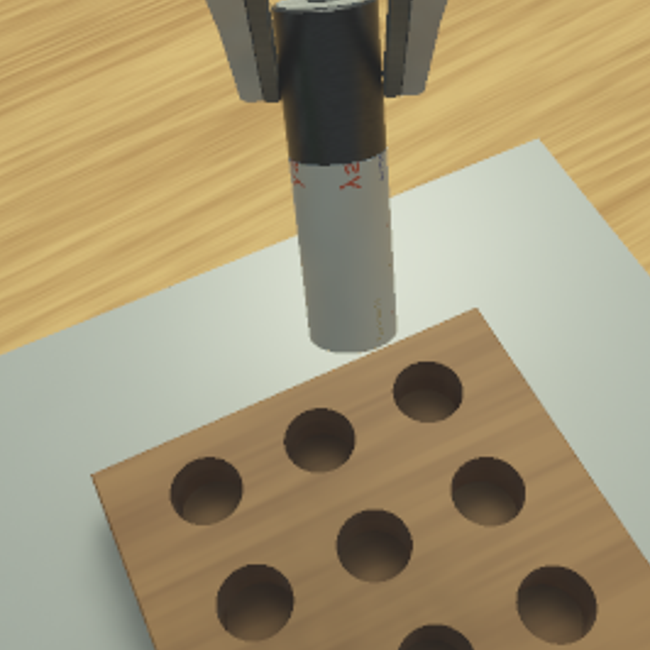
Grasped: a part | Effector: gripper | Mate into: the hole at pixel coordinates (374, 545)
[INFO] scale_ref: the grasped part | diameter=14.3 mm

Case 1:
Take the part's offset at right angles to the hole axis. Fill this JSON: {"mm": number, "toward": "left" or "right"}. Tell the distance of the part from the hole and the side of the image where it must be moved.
{"mm": 2.1, "toward": "right"}
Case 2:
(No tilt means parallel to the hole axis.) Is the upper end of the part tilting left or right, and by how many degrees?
Left, 2 degrees
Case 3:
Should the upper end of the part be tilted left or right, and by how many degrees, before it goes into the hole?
Right, 2 degrees
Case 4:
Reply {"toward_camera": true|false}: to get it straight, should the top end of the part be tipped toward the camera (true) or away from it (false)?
{"toward_camera": true}
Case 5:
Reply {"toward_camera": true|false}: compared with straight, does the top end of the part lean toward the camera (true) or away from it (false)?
{"toward_camera": false}
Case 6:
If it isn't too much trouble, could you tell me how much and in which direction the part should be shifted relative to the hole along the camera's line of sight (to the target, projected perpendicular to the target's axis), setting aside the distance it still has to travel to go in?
21.0 mm toward the camera
